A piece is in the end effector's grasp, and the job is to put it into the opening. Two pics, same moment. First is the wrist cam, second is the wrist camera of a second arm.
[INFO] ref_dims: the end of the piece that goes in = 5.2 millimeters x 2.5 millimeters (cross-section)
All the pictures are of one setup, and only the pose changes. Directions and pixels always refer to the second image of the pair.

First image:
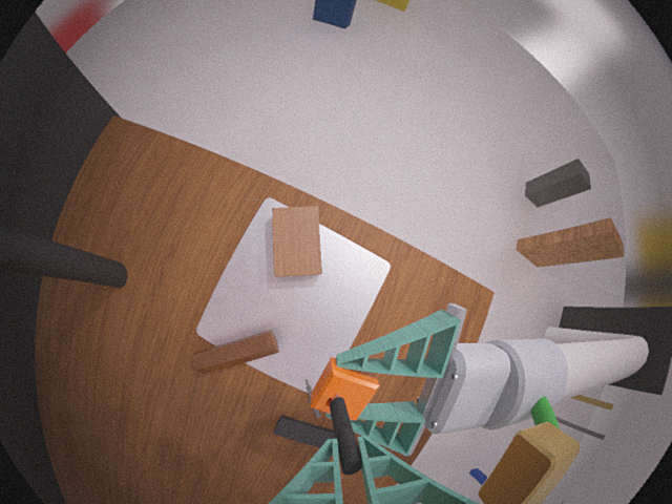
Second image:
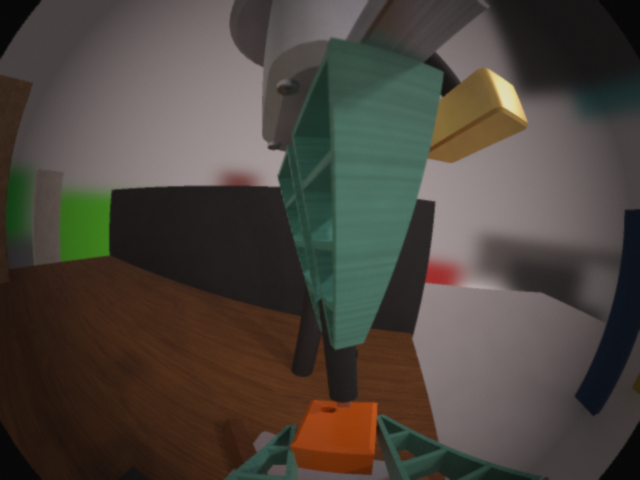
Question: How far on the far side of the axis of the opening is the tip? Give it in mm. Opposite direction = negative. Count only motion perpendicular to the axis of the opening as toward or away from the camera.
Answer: -2

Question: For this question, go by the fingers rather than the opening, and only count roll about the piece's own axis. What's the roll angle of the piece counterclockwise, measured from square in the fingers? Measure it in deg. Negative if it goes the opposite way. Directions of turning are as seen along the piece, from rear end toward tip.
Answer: -23

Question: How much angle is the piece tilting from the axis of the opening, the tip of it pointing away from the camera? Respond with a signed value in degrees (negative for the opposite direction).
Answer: 5
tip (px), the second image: (344, 405)
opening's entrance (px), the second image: (328, 409)

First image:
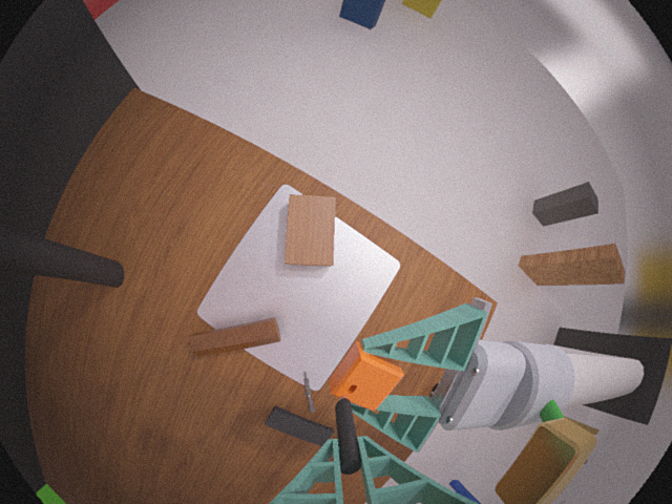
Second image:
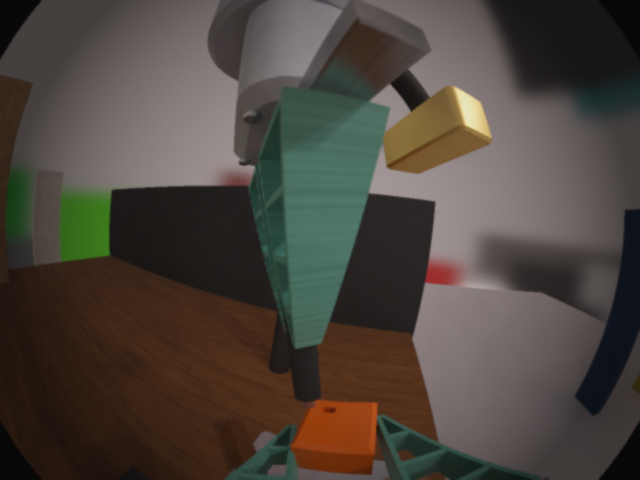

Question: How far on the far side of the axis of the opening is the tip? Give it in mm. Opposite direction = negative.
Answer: 3

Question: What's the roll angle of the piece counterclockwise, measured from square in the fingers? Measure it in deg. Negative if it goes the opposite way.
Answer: -23

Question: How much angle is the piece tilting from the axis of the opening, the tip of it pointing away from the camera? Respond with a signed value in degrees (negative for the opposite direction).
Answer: 0
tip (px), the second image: (309, 406)
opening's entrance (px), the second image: (328, 409)

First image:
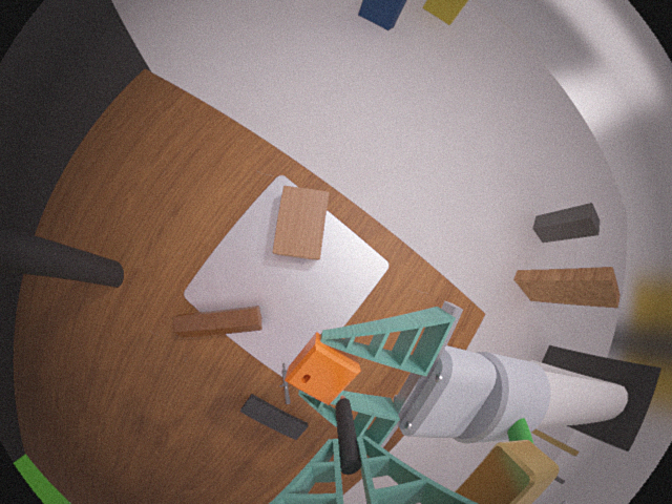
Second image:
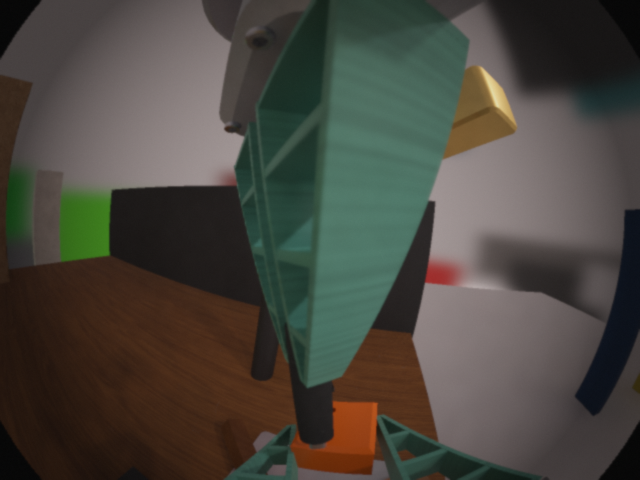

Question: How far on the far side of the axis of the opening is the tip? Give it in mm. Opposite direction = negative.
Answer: -20

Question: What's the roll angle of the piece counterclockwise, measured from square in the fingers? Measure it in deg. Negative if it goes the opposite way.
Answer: -18

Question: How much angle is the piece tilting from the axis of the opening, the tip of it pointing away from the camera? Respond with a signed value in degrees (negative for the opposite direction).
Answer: 0
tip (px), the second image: (317, 446)
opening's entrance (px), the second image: (328, 409)

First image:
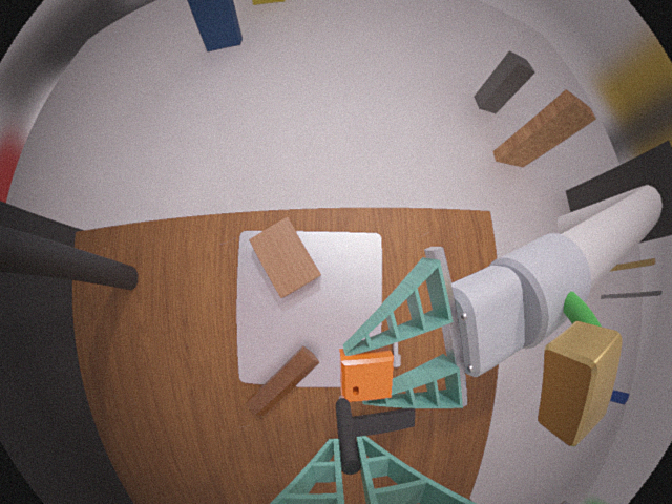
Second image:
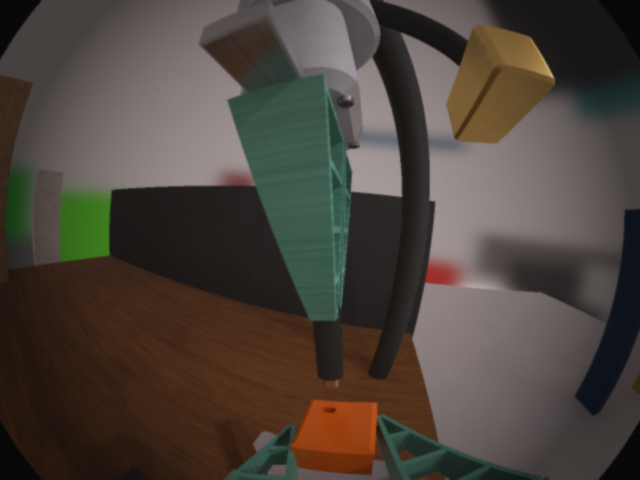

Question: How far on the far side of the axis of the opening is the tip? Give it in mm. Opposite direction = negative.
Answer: 7

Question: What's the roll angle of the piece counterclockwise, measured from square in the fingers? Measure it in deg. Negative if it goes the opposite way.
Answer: 0

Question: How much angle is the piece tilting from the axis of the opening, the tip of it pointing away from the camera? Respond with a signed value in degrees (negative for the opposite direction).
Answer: 0
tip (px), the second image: (331, 385)
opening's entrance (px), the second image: (328, 409)
